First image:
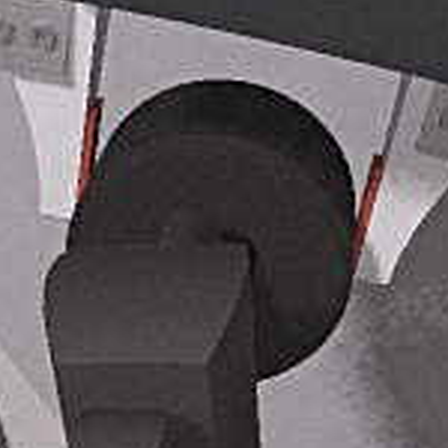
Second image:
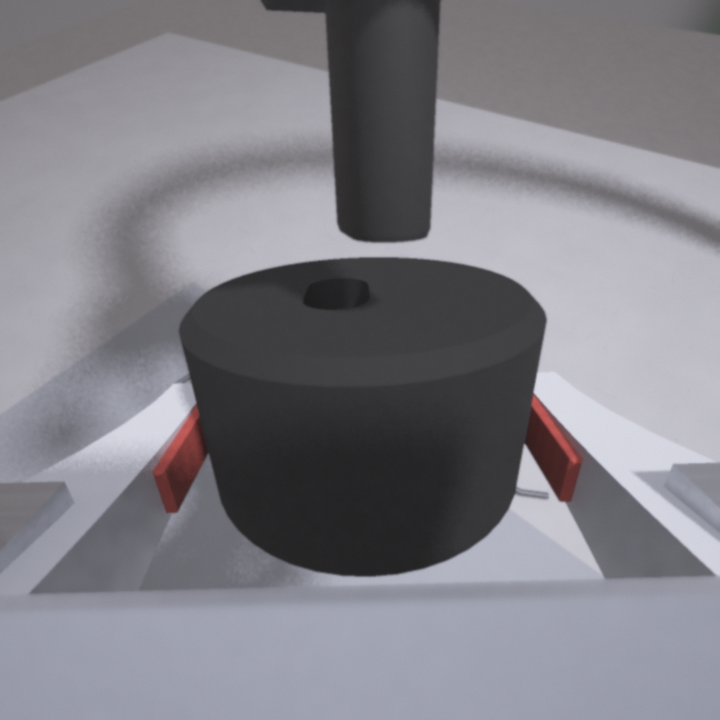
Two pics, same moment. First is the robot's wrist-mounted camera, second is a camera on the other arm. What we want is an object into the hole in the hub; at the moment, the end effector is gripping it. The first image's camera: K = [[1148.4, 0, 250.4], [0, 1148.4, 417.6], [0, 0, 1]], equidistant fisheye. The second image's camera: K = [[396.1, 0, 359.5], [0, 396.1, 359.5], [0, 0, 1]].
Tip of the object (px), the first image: [194, 246]
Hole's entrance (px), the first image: [226, 272]
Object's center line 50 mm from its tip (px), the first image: [146, 425]
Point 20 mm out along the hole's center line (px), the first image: [213, 331]
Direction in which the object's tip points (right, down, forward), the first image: [0.09, -0.60, 0.79]
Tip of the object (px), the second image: [380, 232]
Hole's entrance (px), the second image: [337, 292]
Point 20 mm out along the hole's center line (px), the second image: [328, 141]
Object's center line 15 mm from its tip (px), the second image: [378, 80]
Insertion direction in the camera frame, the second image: [0.03, 0.90, 0.43]
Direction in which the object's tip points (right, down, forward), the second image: [0.03, 0.90, 0.43]
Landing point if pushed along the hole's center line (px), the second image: [381, 310]
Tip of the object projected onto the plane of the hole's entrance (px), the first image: [202, 220]
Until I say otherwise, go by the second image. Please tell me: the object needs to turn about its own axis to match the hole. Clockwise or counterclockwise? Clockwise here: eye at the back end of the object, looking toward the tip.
Clockwise
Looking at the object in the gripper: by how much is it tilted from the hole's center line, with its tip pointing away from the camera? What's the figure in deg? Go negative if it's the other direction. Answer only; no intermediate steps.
0
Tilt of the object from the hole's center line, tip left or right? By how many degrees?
0 degrees
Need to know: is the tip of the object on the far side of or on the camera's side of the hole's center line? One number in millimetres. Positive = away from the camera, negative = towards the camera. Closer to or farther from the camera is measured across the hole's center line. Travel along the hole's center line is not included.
-9.5
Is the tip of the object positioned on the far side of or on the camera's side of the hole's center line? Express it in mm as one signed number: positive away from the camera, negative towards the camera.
-9.5
